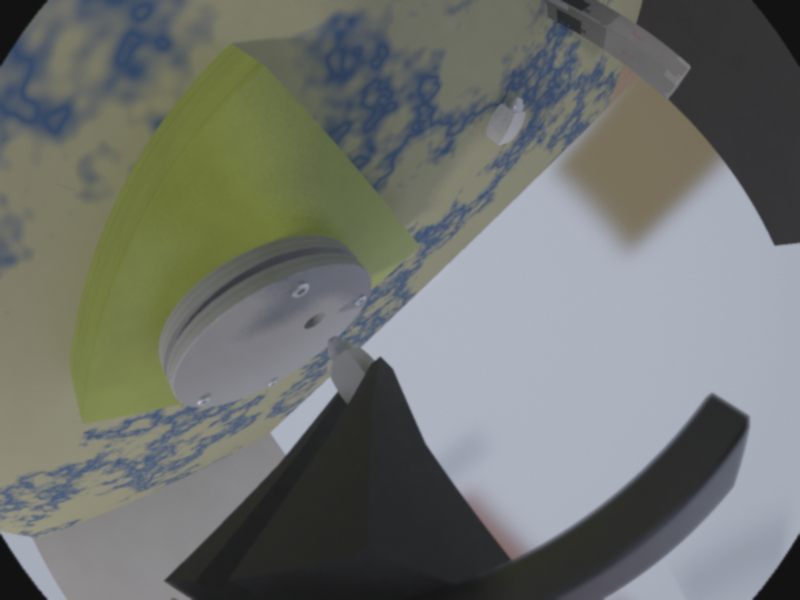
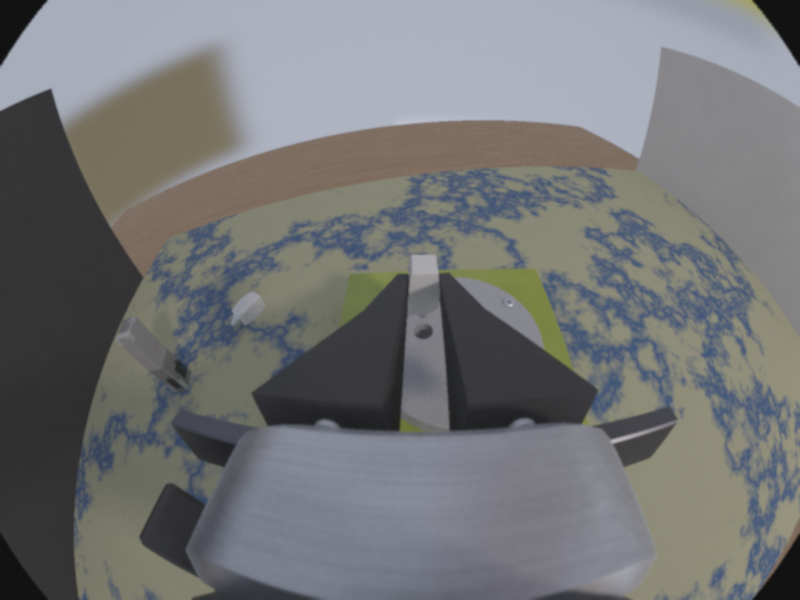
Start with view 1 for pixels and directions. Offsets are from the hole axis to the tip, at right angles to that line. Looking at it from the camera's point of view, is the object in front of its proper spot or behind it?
behind
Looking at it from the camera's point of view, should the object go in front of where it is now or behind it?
front
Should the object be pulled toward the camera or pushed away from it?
pulled
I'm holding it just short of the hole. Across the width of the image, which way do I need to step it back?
To the left.
